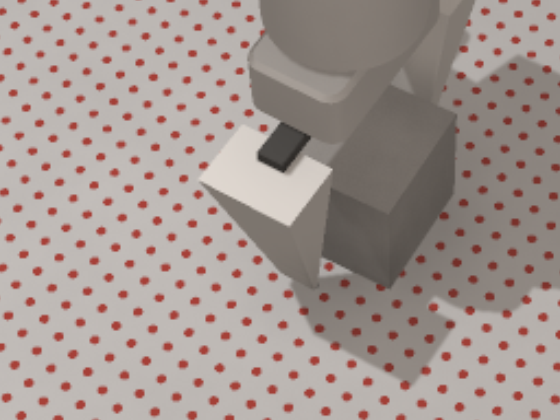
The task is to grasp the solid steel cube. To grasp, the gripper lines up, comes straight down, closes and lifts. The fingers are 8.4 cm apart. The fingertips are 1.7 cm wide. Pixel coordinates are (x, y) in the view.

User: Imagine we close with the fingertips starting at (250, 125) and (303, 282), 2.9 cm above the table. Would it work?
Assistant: No.
